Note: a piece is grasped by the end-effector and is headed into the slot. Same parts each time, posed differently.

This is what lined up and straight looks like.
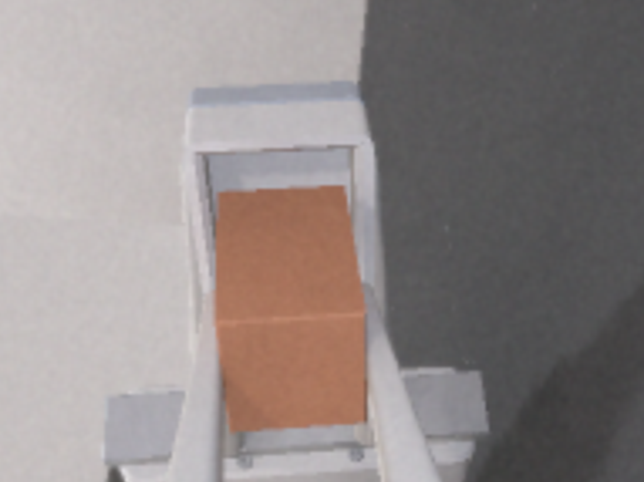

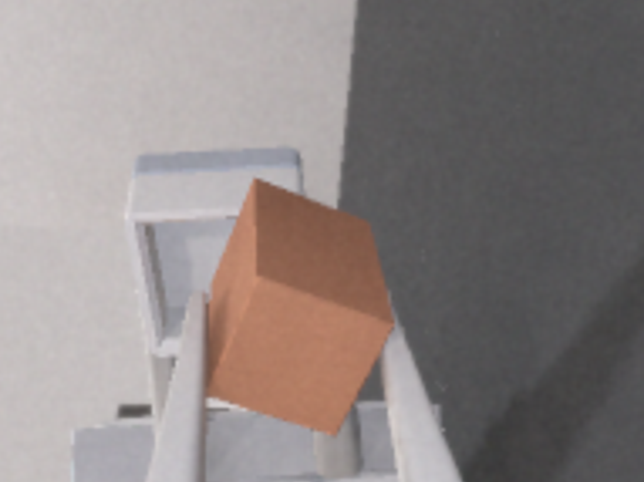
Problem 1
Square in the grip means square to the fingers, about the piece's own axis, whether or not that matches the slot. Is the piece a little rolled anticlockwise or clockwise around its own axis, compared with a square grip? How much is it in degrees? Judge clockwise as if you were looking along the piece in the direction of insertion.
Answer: clockwise, 26°
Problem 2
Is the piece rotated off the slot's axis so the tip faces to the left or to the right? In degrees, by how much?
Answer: 0°
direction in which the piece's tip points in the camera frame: [-0.10, -0.58, 0.81]

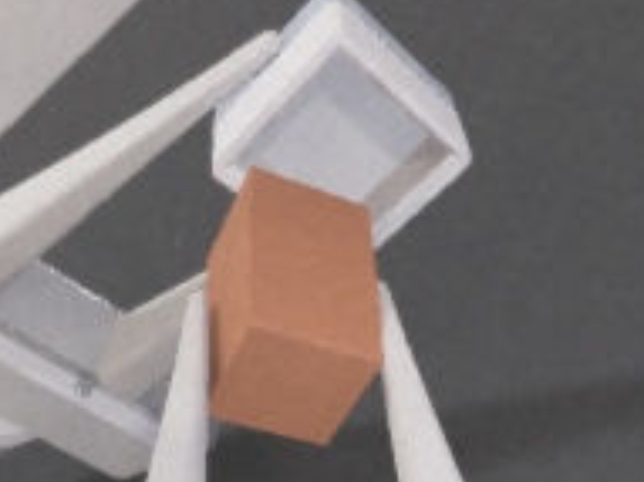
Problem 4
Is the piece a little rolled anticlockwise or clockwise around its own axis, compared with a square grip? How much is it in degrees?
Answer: clockwise, 26°
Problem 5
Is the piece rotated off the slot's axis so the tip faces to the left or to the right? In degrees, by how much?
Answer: right, 2°
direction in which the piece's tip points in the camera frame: [-0.07, -0.76, 0.64]

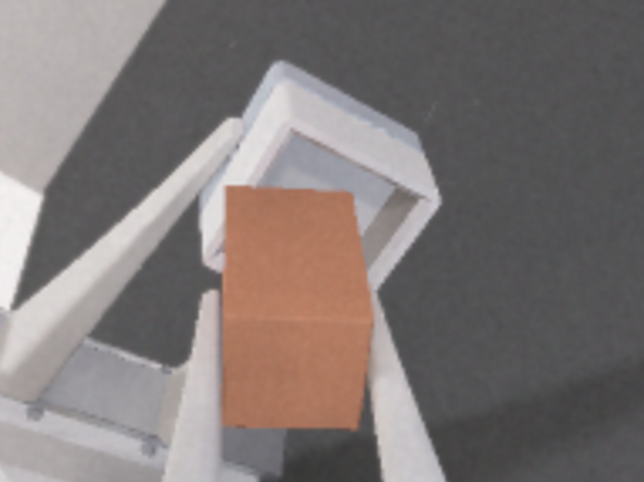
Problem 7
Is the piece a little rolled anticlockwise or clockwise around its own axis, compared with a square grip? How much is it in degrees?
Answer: clockwise, 7°
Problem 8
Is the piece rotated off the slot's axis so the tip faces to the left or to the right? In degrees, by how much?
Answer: right, 2°
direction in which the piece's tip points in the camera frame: [-0.10, -0.68, 0.73]

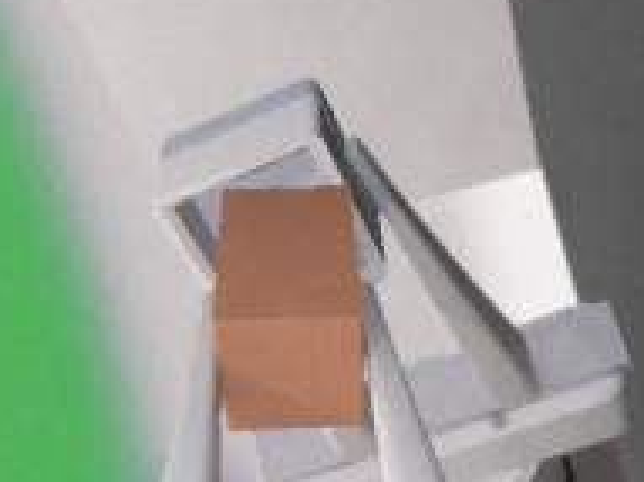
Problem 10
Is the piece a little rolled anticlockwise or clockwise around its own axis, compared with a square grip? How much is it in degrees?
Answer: 0°
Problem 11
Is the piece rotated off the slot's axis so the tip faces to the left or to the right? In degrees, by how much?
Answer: 0°
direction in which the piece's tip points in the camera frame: [-0.07, -0.69, 0.72]

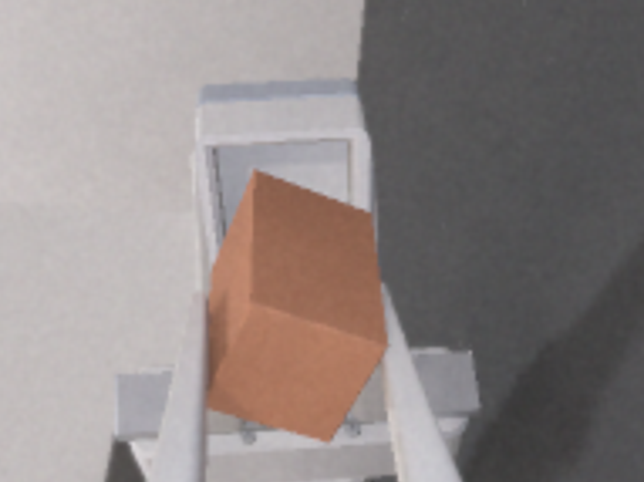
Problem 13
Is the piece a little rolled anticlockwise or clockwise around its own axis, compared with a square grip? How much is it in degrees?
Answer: clockwise, 25°
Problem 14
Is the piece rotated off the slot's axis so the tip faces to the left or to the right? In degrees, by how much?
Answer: right, 2°
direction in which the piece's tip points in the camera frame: [-0.07, -0.69, 0.72]

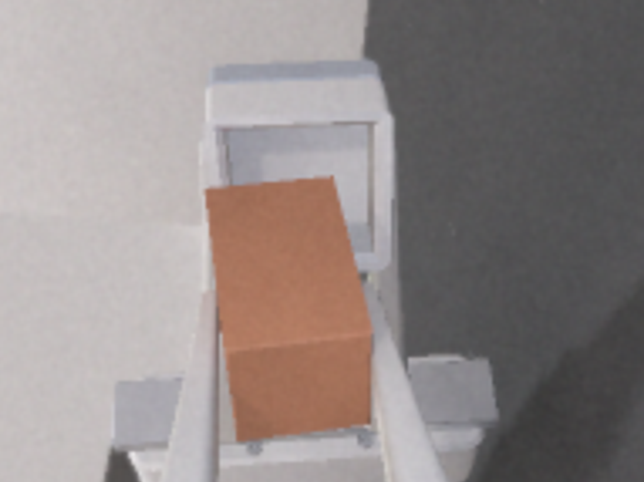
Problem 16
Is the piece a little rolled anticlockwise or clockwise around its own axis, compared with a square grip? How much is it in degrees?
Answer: 0°
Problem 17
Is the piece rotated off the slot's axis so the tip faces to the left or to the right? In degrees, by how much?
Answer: left, 4°
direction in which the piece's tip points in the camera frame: [-0.18, -0.77, 0.61]

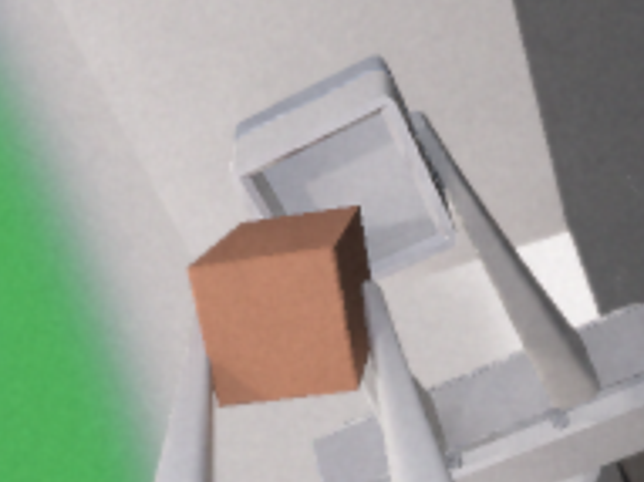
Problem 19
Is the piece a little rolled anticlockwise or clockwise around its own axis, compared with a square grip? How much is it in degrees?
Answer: anticlockwise, 7°
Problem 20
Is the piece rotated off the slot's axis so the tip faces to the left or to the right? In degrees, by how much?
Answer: right, 8°
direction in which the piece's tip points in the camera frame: [0.09, -0.37, 0.92]
